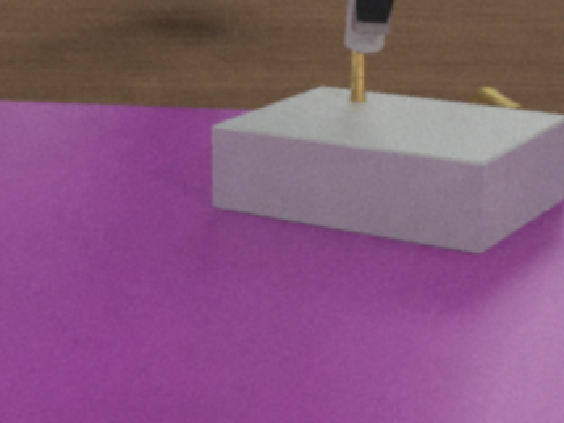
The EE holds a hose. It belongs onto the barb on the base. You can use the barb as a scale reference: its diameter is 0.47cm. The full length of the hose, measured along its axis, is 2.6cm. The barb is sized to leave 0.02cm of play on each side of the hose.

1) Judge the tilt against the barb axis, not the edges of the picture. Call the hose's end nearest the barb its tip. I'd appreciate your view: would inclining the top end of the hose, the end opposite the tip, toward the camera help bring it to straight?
No
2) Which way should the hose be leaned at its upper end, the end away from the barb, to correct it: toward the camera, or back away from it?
Back away from it
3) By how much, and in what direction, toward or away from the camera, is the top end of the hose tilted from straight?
14° toward the camera
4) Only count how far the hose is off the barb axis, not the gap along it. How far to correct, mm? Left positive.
1.3 mm
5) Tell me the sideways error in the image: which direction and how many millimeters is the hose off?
Right, 1.3 mm
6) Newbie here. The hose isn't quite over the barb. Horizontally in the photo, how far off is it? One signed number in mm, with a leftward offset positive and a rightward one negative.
-1.3 mm
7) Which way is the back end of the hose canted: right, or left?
It's canted right.
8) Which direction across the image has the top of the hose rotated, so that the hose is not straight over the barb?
Right
